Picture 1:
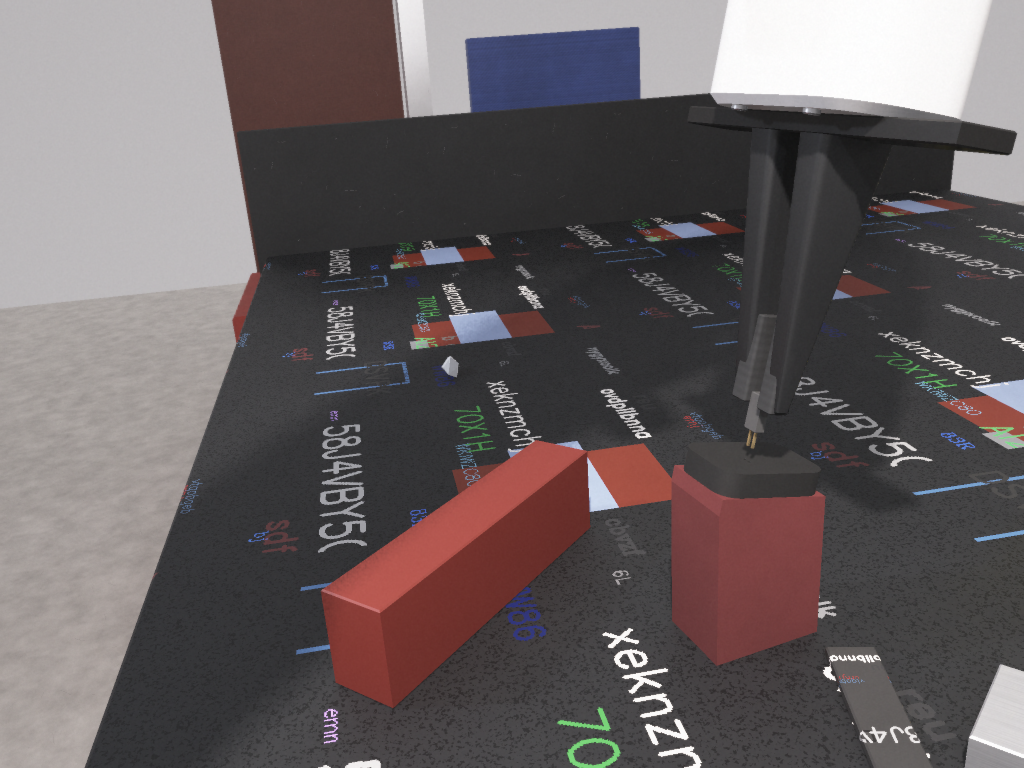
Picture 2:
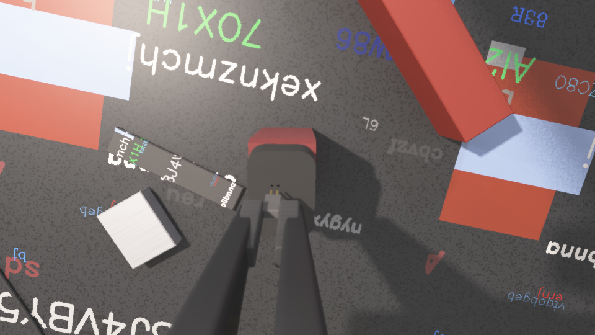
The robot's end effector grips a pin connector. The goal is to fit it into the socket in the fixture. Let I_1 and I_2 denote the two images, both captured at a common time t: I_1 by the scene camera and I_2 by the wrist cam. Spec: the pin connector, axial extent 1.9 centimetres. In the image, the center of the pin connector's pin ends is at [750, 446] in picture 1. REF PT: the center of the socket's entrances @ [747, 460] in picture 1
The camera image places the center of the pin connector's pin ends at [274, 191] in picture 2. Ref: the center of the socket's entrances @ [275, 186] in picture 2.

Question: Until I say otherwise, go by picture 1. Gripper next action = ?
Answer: It's lined up and straight, so slide it straight in.
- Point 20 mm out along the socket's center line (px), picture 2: [271, 209]
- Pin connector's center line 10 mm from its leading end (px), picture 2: [272, 202]
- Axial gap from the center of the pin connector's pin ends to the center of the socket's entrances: 5 mm
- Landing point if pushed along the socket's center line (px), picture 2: [275, 185]
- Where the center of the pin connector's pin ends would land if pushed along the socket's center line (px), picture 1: [746, 460]
